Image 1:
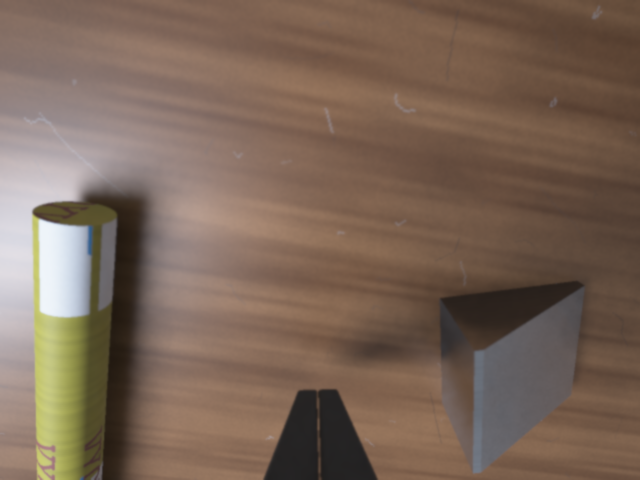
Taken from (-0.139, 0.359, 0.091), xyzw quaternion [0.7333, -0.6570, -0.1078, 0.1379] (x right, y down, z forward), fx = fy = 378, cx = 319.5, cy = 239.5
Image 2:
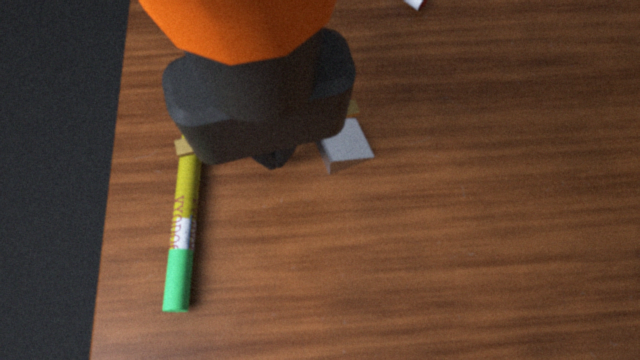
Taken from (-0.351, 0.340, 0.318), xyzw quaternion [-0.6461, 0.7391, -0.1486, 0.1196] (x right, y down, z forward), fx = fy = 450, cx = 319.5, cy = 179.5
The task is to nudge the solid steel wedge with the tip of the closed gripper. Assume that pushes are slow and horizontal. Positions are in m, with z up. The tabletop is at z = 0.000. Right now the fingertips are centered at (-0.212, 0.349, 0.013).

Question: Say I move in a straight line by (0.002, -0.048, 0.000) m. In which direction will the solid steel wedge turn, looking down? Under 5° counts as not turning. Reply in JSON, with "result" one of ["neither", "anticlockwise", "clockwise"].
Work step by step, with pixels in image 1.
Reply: The push goes from (317, 399) to (498, 406).
In image 1, it goes mostly right.
The center of mass is at (502, 366). Projected to the push's height, it's at (510, 376).
The push's line passes below the center of mass.
Pushing right, below the center of mass, turns it counterclockwise.
Answer: {"result": "anticlockwise"}
